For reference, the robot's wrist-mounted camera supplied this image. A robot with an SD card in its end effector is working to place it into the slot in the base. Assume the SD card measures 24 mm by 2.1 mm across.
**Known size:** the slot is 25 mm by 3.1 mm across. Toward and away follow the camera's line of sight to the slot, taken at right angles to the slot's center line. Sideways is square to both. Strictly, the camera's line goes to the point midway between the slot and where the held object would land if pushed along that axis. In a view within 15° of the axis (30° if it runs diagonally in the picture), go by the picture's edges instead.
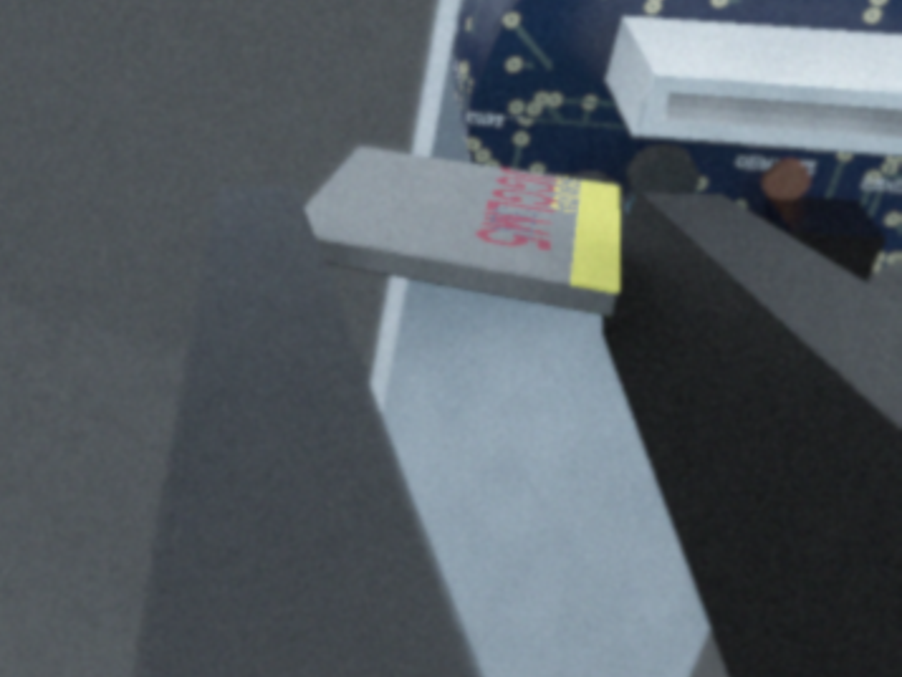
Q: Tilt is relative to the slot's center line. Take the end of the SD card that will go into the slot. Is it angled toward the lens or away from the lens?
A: Away from the lens
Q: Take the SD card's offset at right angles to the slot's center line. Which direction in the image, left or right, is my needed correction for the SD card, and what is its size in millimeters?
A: Right, 28 mm
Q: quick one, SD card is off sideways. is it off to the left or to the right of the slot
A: to the left
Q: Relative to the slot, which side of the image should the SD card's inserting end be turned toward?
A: Left
